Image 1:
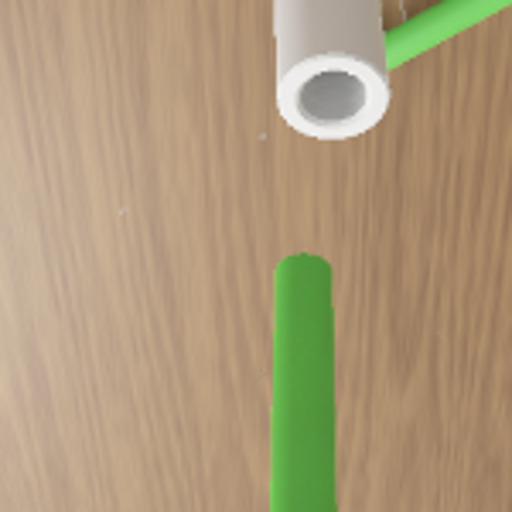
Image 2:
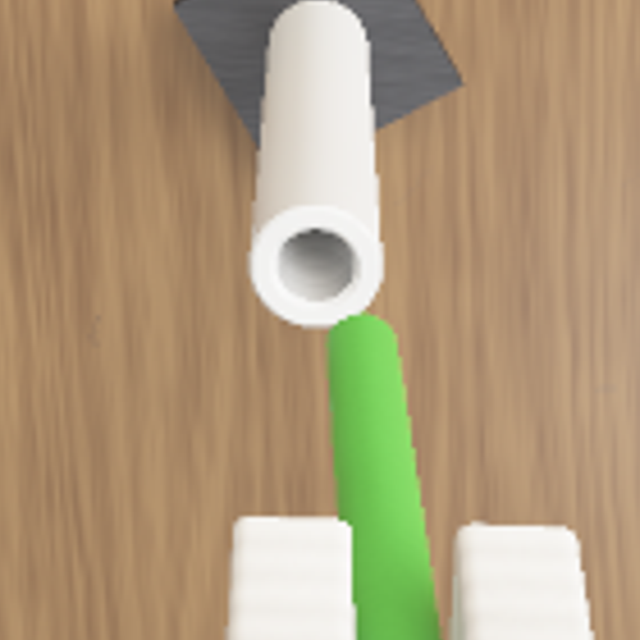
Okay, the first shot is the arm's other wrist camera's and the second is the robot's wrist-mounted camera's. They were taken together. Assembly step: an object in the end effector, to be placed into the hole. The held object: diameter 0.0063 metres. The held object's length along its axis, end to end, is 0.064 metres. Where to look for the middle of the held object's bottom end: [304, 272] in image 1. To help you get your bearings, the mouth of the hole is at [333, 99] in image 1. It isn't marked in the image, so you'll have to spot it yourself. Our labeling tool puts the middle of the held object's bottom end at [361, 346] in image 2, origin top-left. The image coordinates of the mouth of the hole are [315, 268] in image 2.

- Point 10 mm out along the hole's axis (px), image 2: [315, 314]
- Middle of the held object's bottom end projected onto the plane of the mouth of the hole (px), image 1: [298, 125]
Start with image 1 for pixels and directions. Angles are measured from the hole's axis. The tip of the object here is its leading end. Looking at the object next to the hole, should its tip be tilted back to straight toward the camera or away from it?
Its tip should be tilted back away from the camera.
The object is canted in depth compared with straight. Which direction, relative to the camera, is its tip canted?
Toward the camera
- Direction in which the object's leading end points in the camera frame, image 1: [0.09, -0.67, 0.73]
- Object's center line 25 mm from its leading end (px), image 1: [303, 471]
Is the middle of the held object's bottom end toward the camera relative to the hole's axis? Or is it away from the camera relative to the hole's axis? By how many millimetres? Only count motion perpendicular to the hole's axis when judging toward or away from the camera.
Away, 3.9 mm
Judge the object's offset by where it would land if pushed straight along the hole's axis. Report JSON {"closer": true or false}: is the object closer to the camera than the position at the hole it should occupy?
{"closer": false}
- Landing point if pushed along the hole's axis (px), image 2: [356, 230]
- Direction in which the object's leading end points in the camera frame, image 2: [0.04, -0.20, 0.98]
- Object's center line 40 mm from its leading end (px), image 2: [391, 617]
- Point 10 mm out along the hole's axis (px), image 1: [337, 155]
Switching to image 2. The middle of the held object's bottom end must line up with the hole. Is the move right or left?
Left
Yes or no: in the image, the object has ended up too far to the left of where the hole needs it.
No
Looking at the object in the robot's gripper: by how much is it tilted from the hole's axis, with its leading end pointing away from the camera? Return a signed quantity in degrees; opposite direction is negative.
2
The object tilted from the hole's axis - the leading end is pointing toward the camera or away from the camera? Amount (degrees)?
Away, 2°
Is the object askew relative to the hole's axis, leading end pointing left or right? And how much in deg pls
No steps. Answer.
Left, 2°
